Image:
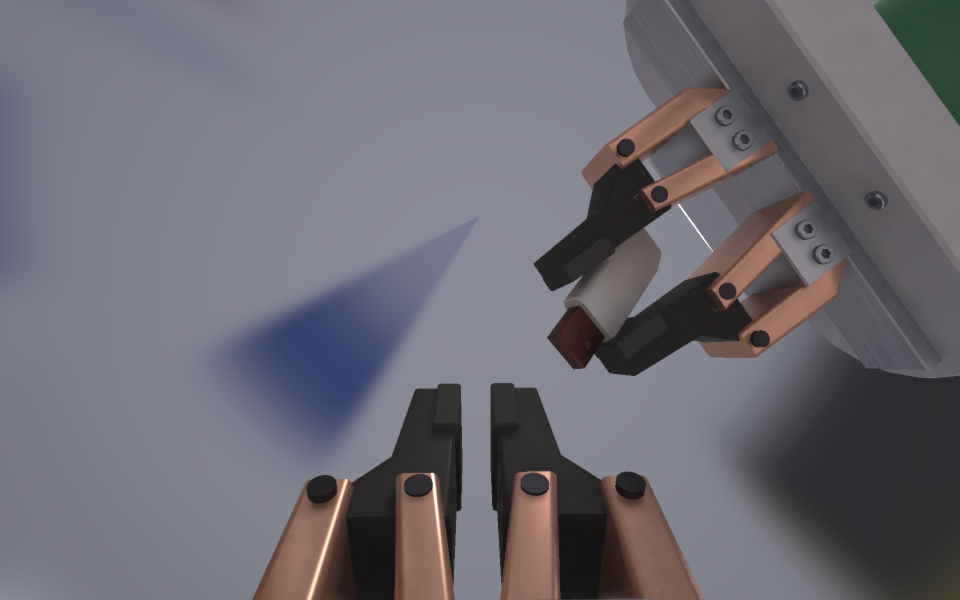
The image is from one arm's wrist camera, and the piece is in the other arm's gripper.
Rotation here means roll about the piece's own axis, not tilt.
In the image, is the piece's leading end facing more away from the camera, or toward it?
Toward

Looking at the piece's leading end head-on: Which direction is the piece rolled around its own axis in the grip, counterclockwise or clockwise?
Clockwise
